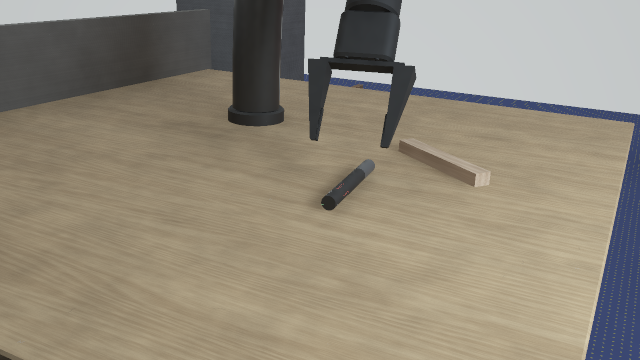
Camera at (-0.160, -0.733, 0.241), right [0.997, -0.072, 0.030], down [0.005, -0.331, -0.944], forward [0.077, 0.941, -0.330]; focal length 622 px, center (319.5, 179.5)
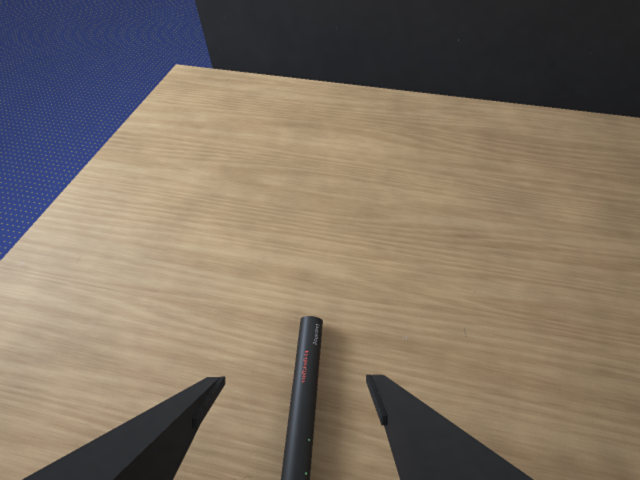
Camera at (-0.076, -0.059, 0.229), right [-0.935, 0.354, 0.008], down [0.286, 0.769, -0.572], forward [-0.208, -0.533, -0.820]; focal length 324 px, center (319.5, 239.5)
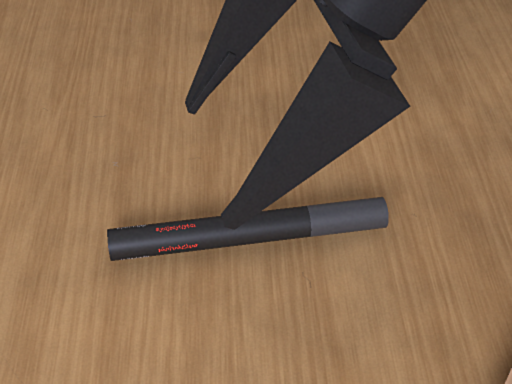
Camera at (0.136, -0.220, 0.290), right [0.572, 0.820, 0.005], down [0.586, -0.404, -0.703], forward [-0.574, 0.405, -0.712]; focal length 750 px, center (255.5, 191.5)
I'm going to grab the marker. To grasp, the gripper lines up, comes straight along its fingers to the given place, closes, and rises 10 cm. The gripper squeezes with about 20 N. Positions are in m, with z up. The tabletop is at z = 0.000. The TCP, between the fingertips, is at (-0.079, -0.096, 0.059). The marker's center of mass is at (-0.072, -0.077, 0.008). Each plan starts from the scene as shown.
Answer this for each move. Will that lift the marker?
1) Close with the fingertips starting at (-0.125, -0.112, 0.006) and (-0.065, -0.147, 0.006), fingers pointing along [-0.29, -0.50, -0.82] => Yes
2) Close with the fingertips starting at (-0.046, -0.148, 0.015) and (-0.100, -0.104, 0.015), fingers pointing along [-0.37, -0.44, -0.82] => No
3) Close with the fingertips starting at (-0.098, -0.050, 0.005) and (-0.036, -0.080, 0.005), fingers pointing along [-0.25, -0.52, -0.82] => Yes
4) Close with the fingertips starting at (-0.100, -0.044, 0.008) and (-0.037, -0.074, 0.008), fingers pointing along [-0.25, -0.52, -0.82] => Yes
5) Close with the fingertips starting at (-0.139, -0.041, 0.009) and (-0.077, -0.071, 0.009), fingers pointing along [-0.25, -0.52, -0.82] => No
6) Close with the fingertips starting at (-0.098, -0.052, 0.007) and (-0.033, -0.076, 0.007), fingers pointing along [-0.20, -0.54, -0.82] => Yes
